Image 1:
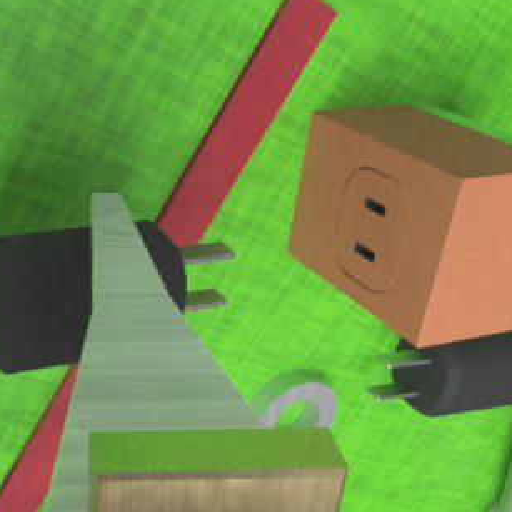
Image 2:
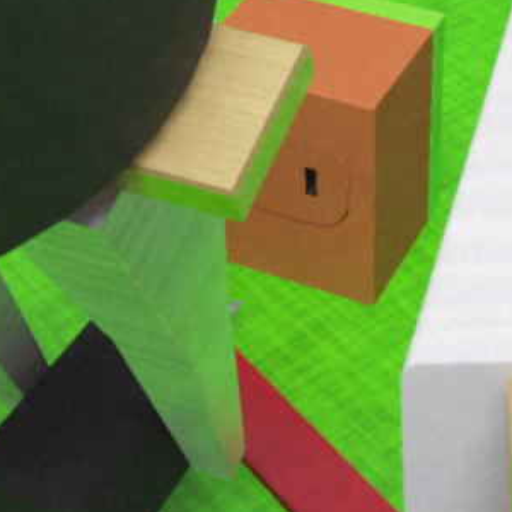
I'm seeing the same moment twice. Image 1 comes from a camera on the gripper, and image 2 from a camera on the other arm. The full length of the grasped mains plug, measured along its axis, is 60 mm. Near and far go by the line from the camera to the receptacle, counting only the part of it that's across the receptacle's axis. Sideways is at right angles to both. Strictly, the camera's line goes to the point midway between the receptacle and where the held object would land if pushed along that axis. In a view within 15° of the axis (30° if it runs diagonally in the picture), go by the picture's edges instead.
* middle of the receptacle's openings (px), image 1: (369, 229)
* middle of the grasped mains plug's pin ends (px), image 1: (225, 273)
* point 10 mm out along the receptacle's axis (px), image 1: (337, 234)
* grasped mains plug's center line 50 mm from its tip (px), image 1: (28, 301)
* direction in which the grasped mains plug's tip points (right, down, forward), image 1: [0.94, -0.12, 0.32]
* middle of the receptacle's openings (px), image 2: (284, 174)
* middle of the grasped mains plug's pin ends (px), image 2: (209, 301)
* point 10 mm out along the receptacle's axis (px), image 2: (262, 201)
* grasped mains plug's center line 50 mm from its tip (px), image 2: (59, 495)
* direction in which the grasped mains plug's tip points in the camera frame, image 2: [0.37, -0.53, 0.76]
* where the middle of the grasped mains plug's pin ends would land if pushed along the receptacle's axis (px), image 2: (308, 174)
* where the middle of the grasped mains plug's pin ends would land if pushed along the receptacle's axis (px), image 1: (370, 253)
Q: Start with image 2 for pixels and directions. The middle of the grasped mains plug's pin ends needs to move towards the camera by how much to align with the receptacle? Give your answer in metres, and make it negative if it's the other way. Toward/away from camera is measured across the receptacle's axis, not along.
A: -0.0046
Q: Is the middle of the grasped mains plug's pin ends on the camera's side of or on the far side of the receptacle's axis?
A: camera's side
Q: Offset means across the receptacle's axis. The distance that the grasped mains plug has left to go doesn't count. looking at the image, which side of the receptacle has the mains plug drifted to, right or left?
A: right
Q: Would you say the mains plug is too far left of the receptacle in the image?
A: No
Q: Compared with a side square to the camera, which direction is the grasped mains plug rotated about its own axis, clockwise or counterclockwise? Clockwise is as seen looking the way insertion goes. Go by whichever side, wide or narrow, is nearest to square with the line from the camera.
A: counterclockwise
